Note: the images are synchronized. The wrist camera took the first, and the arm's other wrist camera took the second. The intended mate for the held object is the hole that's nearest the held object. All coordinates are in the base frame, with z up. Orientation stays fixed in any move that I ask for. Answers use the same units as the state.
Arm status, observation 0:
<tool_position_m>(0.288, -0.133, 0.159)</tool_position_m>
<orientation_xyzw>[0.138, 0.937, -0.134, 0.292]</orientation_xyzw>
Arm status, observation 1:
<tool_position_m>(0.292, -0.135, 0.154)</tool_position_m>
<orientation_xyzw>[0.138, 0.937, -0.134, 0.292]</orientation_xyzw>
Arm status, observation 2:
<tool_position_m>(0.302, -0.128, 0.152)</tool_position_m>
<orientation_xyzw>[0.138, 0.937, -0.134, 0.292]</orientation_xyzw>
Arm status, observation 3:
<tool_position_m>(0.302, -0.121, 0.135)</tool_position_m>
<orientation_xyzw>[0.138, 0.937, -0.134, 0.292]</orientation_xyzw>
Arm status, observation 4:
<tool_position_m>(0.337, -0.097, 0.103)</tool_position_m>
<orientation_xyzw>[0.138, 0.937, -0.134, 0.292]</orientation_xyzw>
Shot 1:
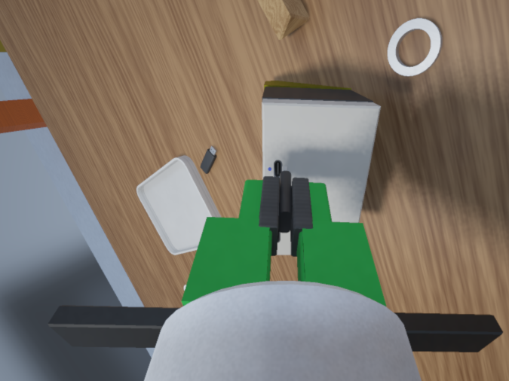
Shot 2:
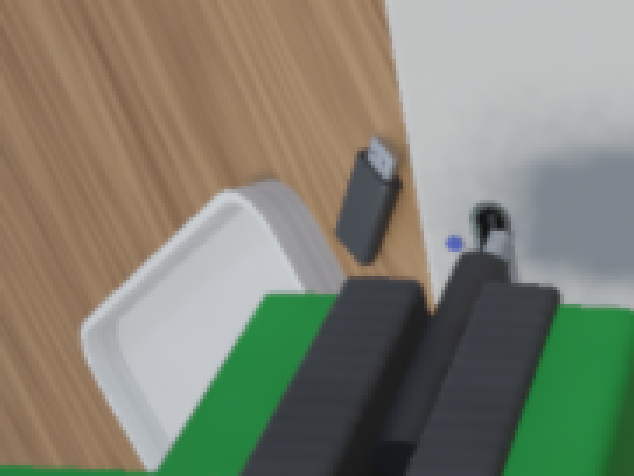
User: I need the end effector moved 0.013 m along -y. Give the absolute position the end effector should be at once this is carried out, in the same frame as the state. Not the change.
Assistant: (0.337, -0.110, 0.103)
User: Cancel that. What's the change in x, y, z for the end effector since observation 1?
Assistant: (0.045, 0.038, -0.051)
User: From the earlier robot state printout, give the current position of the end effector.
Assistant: (0.337, -0.097, 0.103)
